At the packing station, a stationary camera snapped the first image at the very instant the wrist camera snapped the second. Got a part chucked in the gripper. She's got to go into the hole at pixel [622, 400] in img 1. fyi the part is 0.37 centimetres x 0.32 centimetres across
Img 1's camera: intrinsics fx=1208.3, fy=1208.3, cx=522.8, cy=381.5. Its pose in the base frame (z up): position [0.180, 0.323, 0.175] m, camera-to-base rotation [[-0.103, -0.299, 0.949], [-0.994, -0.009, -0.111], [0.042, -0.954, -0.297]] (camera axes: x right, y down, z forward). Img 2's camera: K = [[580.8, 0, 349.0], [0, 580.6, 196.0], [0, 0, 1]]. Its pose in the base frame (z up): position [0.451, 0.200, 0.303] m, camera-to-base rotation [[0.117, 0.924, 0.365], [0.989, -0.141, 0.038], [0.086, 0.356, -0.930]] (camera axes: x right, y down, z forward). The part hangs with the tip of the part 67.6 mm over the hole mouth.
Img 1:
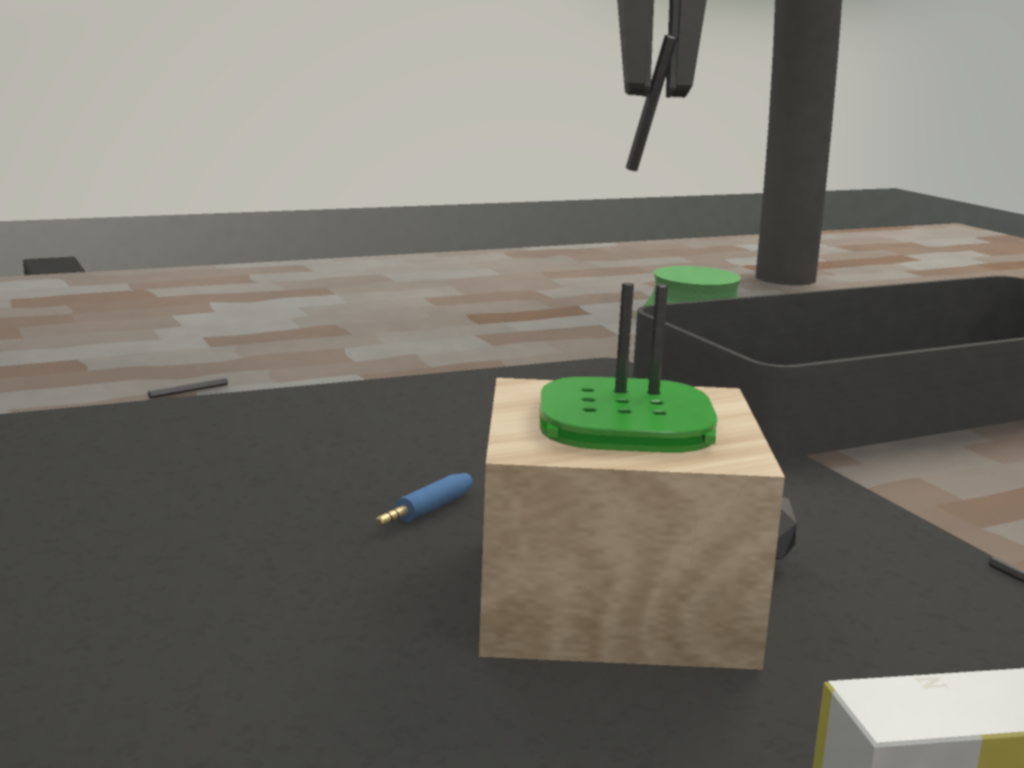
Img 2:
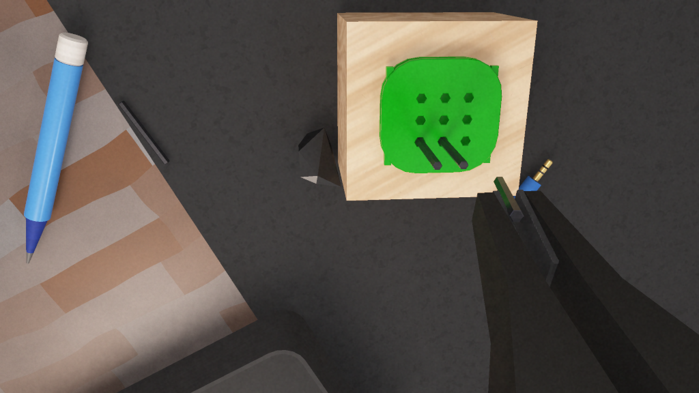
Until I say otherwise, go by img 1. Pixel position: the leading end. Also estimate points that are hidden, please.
[631, 169]
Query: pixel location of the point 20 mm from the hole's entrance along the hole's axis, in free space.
[626, 335]
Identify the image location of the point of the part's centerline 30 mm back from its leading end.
[662, 65]
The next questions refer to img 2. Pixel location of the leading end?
[499, 181]
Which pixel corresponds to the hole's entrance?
[444, 120]
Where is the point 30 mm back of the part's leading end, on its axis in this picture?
[512, 207]
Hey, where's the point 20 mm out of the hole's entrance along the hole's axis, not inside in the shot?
[456, 132]
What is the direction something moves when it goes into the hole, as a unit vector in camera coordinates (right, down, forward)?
[-0.09, -0.36, 0.93]
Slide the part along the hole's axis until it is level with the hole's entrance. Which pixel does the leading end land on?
[447, 128]
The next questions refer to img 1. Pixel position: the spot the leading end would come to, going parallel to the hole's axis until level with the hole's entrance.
[615, 396]
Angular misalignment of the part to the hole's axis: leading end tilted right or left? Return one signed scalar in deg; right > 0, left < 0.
-13
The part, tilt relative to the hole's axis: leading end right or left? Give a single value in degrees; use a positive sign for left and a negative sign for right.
+13
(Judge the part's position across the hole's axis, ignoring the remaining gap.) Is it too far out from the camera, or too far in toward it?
Too far out from the camera, 4 mm.
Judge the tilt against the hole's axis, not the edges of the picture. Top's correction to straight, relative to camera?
5° away from the camera.
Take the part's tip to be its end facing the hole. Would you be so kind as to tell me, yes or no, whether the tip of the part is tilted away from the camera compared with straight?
Yes
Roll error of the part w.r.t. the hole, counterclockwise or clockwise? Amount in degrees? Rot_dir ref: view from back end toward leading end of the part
Unclear from this view: somewhere between 10 degrees clockwise and 18 degrees counterclockwise. I'd look again from closer, or from another side.
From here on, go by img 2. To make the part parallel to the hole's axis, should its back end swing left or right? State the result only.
right
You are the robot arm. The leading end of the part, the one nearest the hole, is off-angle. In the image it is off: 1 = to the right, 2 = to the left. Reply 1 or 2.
1
